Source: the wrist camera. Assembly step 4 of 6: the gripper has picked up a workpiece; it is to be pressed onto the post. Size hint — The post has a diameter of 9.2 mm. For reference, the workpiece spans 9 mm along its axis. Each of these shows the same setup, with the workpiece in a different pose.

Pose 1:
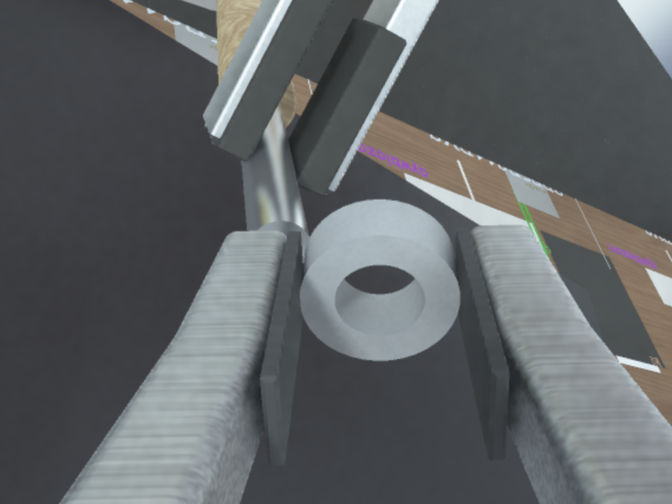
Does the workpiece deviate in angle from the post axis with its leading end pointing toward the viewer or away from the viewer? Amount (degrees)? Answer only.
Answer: Toward, 2°
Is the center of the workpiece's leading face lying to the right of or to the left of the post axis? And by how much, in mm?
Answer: Right, 13.5 mm
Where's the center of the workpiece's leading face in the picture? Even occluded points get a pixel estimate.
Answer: (379, 261)
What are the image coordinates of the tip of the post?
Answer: (279, 247)
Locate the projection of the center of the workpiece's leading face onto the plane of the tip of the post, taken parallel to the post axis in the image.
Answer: (368, 231)
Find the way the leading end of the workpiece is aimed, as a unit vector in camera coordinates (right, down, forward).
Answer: [0.01, -0.49, 0.87]

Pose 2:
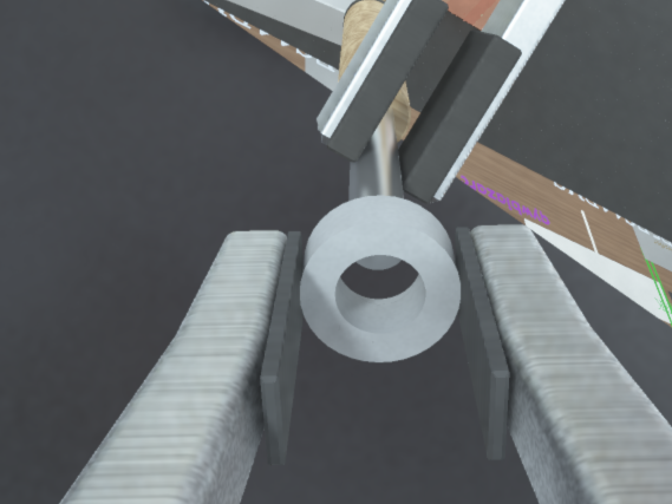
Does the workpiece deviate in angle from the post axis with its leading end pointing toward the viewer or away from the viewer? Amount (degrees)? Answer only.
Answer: 0°
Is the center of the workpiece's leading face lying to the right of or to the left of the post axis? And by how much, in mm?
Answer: 0.0 mm
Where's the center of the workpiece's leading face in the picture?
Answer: (378, 262)
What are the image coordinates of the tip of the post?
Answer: (378, 242)
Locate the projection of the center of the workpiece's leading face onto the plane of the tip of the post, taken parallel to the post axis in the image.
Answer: (378, 242)
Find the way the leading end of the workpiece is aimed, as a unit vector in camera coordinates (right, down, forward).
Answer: [0.00, -0.37, 0.93]

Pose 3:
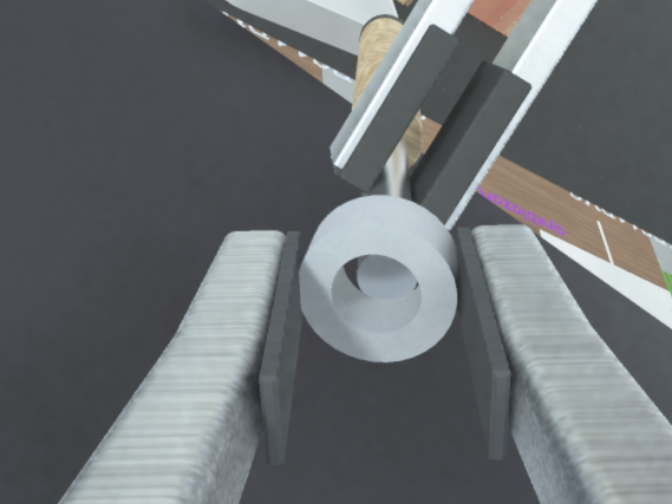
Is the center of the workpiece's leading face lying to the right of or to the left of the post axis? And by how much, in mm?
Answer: Left, 0.5 mm
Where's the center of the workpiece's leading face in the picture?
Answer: (384, 262)
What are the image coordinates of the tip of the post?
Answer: (387, 277)
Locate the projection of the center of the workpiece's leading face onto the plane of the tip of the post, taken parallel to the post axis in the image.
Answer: (384, 241)
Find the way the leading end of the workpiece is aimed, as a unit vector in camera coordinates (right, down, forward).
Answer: [0.14, -0.37, 0.92]

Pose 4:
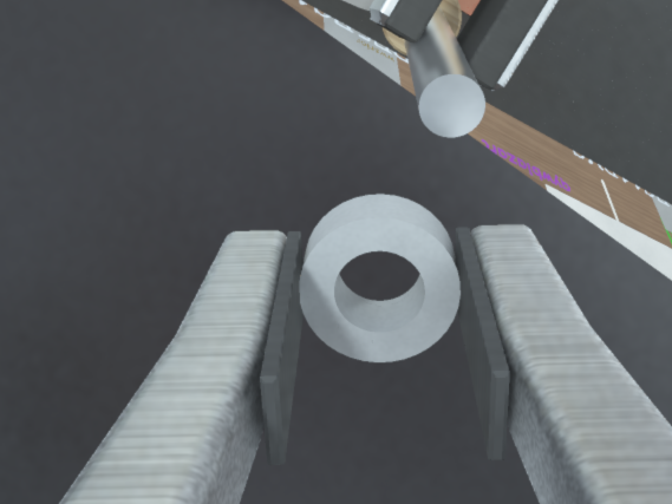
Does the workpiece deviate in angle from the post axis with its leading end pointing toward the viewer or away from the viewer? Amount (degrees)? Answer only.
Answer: Away, 3°
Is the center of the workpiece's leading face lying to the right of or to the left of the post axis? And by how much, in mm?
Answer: Left, 13.4 mm
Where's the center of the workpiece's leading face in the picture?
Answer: (379, 263)
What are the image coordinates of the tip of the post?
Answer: (452, 106)
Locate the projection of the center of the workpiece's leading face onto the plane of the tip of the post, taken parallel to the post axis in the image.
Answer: (378, 244)
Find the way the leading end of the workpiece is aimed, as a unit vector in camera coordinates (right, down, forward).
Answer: [0.02, -0.32, 0.95]

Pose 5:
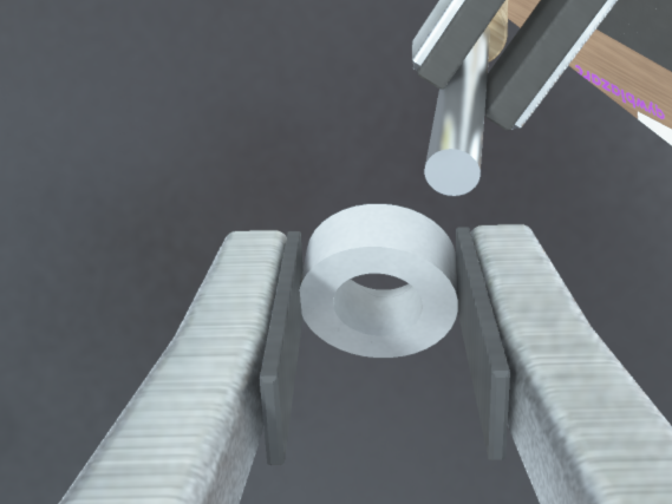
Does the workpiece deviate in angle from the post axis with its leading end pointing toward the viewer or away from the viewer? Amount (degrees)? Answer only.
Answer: Toward, 4°
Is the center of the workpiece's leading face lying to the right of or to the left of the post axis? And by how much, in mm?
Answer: Left, 8.3 mm
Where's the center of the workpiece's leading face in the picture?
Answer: (381, 260)
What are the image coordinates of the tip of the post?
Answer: (452, 172)
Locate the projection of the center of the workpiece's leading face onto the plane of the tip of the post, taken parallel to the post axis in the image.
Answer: (402, 168)
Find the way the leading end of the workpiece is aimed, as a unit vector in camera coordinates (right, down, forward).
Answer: [0.07, -0.59, 0.80]

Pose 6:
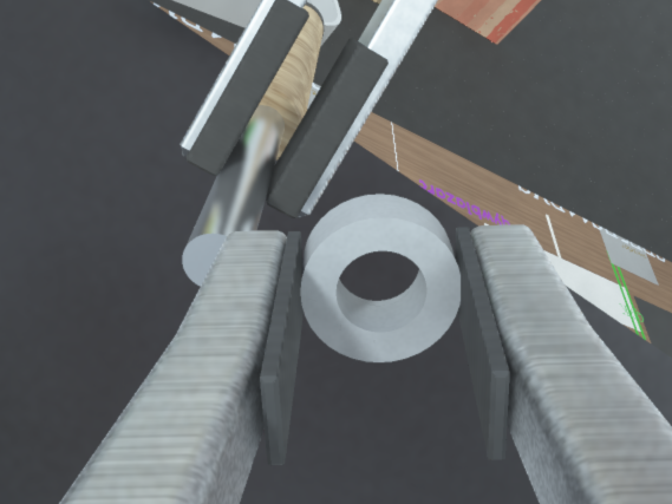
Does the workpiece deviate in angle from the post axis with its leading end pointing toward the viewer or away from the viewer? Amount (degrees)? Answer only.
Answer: Away, 4°
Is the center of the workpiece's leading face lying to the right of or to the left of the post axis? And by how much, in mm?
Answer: Right, 22.9 mm
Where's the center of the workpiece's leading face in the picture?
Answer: (377, 263)
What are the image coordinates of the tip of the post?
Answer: (214, 262)
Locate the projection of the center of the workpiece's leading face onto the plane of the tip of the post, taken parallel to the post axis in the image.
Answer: (377, 260)
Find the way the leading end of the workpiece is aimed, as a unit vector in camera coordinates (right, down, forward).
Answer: [-0.04, -0.31, 0.95]

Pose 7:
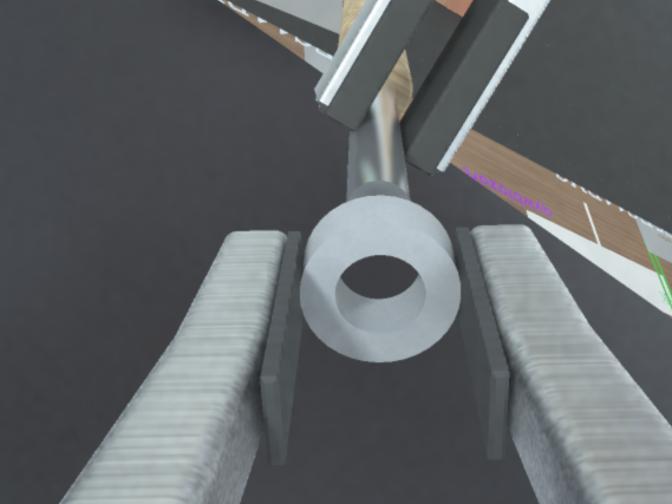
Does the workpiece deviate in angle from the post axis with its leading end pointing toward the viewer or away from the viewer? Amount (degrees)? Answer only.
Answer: 0°
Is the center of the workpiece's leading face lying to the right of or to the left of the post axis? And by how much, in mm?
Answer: Left, 0.3 mm
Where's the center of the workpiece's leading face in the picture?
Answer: (378, 262)
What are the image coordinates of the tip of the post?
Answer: (378, 210)
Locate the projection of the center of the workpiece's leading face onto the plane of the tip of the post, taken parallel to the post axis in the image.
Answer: (378, 254)
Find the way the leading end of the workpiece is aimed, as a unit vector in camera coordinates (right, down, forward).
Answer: [0.00, -0.37, 0.93]

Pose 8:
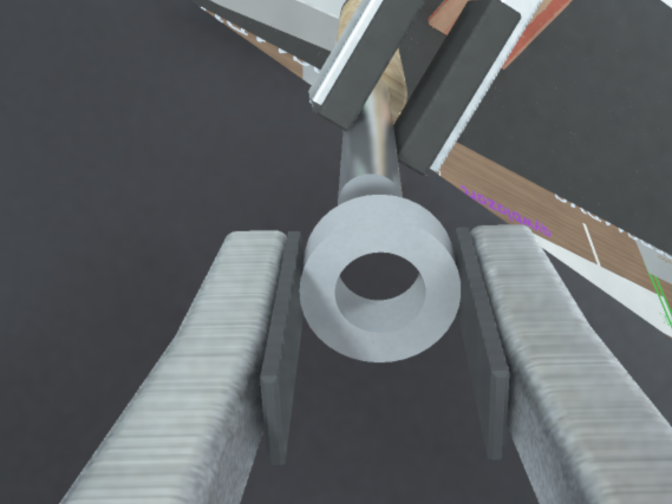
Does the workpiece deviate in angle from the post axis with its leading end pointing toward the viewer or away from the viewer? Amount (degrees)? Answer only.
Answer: 0°
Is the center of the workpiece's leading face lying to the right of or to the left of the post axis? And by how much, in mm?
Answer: Right, 0.9 mm
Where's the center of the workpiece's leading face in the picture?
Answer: (378, 263)
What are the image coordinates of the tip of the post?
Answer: (370, 204)
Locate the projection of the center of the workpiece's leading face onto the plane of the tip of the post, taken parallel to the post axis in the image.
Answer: (378, 256)
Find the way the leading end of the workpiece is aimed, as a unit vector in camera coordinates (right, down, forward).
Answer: [0.00, -0.33, 0.94]
